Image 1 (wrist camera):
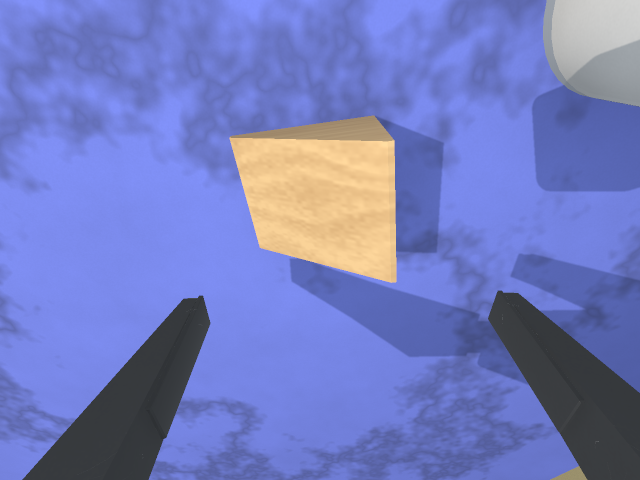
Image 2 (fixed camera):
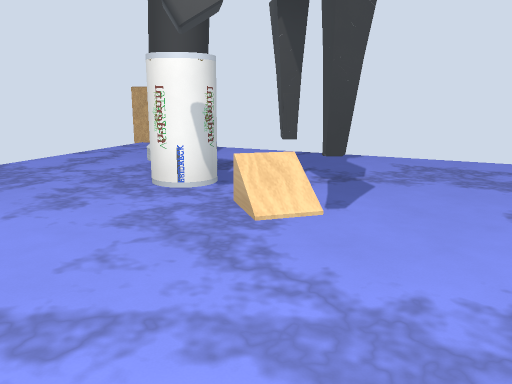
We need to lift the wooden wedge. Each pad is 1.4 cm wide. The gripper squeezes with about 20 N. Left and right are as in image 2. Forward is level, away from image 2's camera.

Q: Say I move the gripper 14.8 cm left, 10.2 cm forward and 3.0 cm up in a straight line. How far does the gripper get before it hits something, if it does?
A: About 8.1 cm
